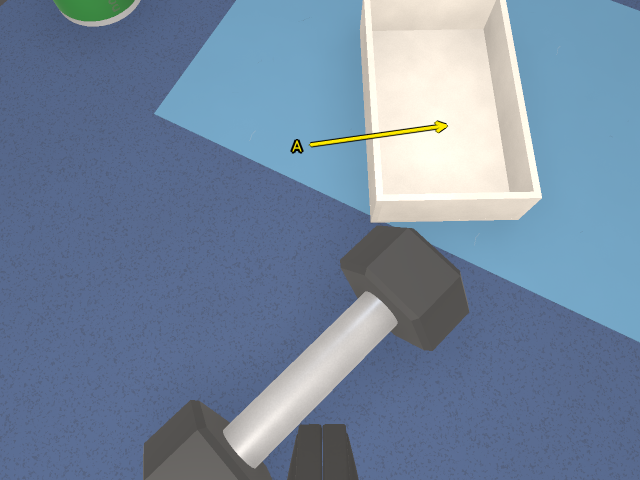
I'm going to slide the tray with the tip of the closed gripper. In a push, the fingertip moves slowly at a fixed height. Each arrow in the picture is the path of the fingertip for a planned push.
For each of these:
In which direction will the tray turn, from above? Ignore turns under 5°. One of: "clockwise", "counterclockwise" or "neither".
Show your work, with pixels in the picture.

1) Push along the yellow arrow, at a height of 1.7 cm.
Center of mass: (437, 108)
Path: (311, 144) to (445, 125)
Looking along the push, its line passes 1.7 cm right of the center of mass.
Pushing on the right turns it counterclockwise.
Answer: counterclockwise
